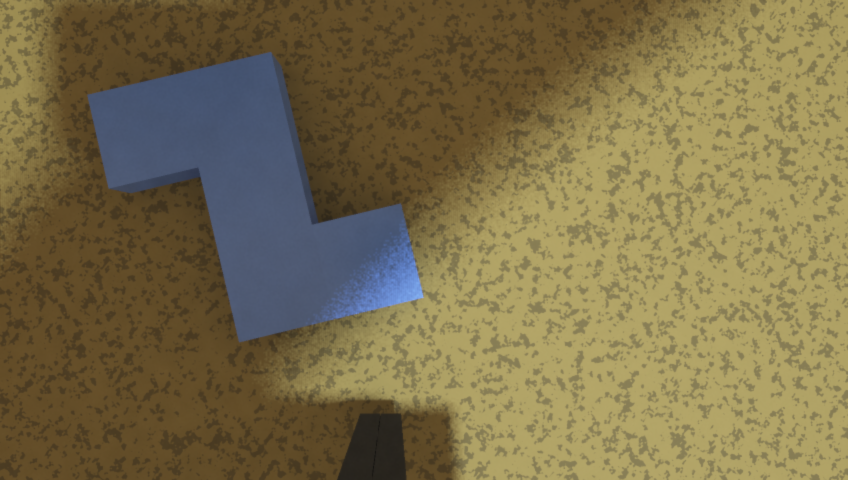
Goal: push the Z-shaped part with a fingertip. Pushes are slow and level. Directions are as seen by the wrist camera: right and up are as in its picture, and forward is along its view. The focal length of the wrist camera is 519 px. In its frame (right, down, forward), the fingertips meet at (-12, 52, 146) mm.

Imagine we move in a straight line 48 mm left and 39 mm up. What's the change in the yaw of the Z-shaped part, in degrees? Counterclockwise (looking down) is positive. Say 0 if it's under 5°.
-23

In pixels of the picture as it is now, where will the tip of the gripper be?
(211, 286)

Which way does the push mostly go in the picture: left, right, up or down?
left
